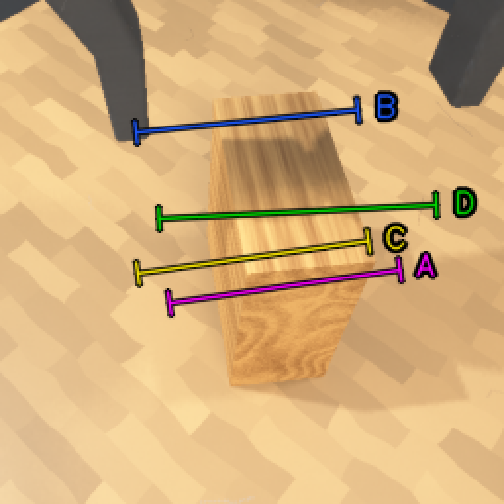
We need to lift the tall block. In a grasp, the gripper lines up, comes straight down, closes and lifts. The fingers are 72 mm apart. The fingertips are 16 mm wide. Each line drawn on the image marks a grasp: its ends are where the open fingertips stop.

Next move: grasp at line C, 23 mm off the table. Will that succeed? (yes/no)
yes
